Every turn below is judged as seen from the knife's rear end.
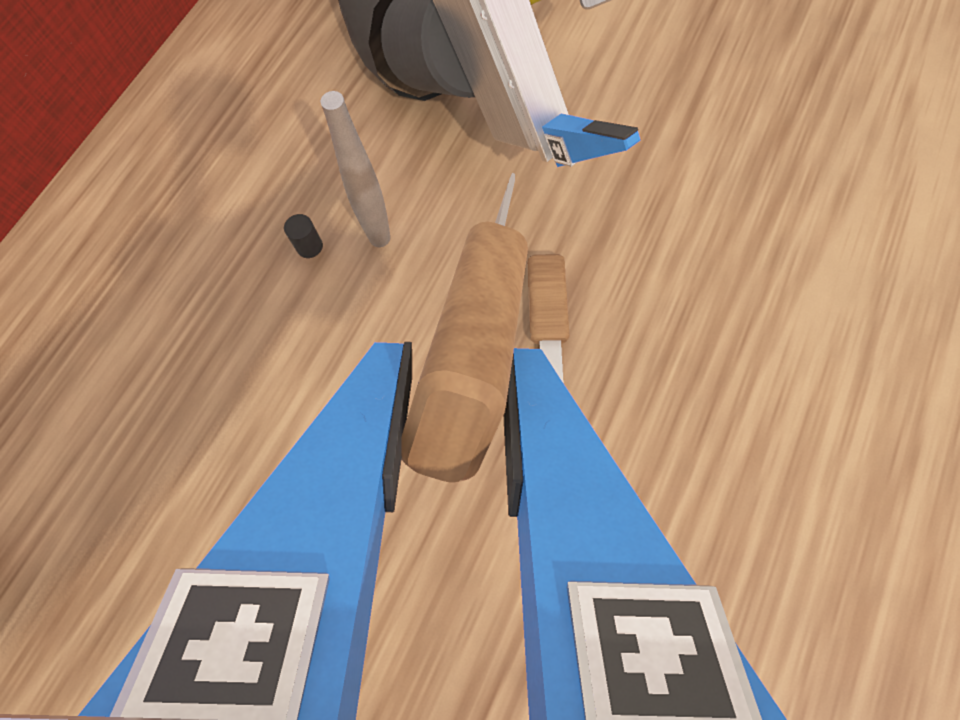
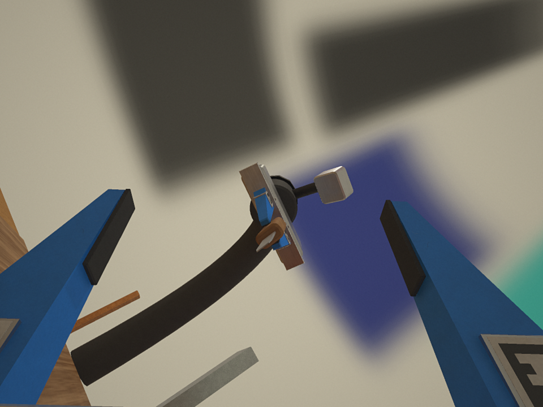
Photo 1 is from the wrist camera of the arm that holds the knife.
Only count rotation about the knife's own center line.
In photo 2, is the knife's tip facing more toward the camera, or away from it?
Toward
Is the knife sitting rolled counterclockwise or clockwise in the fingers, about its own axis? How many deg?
Clockwise, 13.4°
